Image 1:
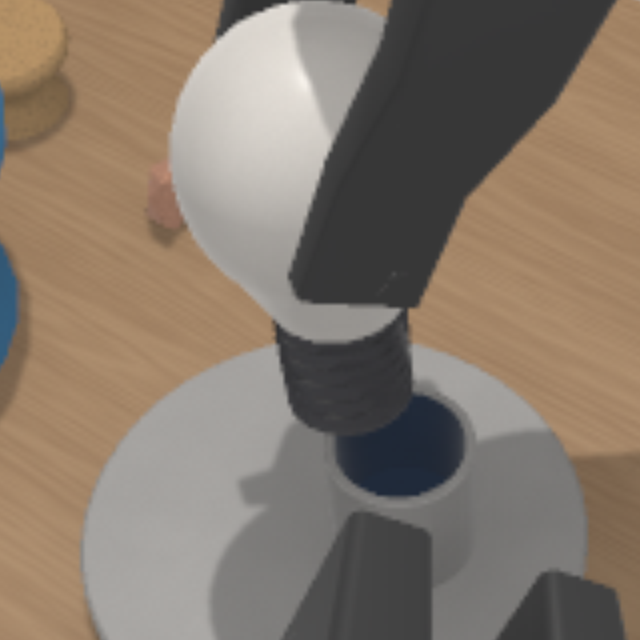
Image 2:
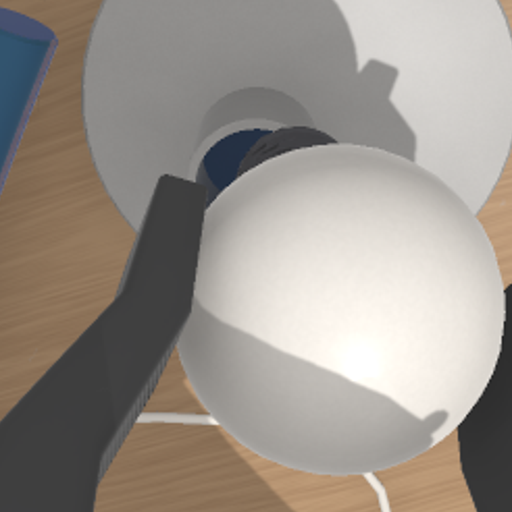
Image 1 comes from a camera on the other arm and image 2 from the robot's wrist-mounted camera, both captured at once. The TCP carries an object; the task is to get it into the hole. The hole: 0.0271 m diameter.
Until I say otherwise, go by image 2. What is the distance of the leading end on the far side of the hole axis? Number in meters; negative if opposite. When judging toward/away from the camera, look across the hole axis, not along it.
-0.005
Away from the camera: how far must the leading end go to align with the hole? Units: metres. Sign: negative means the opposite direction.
+0.005
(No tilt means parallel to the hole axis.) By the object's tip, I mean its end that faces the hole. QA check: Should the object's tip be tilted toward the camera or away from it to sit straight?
The tip should be tilted 2° away from the camera.
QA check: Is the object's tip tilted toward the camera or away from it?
The tip is tilted 2° toward the camera.
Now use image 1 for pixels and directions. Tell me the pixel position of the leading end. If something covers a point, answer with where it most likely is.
(350, 391)
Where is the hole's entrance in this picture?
(399, 443)
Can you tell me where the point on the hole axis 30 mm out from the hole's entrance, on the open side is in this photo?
(393, 346)
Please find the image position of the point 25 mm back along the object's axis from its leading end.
(338, 297)
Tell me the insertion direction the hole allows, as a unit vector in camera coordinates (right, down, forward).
[0.04, 0.52, 0.86]
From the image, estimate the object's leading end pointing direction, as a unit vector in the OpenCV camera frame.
[0.07, 0.59, 0.81]
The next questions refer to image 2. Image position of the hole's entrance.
(255, 187)
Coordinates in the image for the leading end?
(295, 183)
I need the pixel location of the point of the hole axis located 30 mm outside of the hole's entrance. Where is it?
(254, 237)
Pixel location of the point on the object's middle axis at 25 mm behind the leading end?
(311, 229)
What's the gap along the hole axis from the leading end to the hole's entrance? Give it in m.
0.013 m
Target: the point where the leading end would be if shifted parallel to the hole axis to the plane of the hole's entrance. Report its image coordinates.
(293, 164)
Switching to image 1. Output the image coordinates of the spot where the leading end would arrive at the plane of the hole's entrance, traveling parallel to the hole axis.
(354, 431)
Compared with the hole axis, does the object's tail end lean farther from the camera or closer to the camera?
farther
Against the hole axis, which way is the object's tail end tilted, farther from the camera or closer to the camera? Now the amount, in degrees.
5 degrees farther
